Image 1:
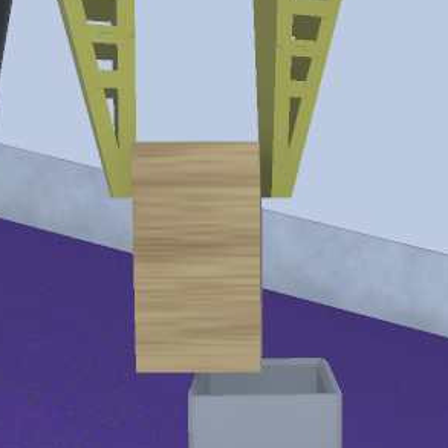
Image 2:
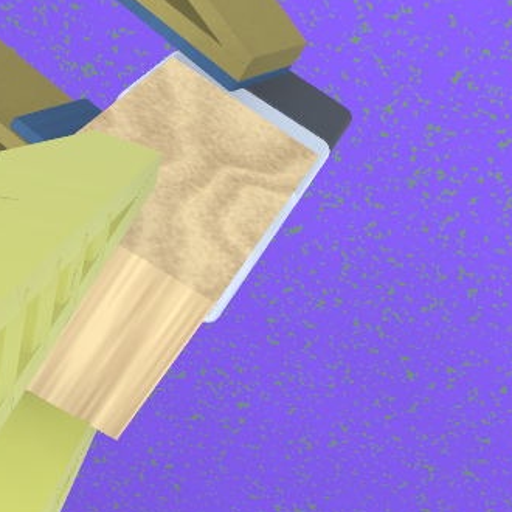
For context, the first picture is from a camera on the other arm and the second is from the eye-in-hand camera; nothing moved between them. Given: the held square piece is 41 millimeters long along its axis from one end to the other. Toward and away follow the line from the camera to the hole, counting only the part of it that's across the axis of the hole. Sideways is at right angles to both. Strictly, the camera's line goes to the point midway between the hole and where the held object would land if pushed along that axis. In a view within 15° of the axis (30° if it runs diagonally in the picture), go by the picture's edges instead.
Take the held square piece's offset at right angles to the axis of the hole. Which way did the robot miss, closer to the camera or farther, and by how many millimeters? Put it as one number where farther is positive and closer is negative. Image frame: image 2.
-11.8 mm

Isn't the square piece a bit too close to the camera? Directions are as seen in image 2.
Yes

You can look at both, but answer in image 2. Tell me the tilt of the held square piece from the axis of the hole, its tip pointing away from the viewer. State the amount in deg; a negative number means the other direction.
0.0

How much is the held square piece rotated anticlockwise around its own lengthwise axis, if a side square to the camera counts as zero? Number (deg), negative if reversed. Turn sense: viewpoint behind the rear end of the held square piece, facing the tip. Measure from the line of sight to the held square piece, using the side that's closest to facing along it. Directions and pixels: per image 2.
6.8

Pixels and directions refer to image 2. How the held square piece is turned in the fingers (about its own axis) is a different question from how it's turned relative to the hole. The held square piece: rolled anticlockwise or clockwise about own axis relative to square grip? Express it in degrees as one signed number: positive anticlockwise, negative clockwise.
-17.8

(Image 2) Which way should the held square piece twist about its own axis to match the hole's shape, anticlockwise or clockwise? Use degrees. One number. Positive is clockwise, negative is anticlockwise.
-1.5

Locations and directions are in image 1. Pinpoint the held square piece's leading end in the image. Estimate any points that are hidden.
(204, 357)

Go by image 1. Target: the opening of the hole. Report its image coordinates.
(264, 374)

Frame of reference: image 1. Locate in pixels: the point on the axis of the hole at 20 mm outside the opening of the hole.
(263, 274)

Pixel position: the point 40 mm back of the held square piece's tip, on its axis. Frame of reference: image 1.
(202, 153)

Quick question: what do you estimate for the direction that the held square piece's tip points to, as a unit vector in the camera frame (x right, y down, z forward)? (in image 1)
[0.00, 1.00, 0.09]

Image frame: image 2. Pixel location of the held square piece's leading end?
(206, 167)

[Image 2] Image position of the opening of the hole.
(169, 213)

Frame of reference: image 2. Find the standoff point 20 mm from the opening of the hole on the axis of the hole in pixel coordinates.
(110, 279)

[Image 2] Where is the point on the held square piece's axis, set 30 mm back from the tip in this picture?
(114, 268)

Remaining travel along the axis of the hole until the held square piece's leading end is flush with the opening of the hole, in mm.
3.4 mm

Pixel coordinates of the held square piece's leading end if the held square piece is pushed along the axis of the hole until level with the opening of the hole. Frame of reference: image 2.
(215, 157)

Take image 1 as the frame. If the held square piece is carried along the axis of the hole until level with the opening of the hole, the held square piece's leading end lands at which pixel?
(205, 373)

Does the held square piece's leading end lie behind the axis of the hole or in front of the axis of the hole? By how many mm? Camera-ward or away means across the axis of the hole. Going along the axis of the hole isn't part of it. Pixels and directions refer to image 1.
behind, 1.6 mm

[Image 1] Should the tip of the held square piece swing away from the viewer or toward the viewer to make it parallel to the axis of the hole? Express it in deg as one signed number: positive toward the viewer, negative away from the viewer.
0.0
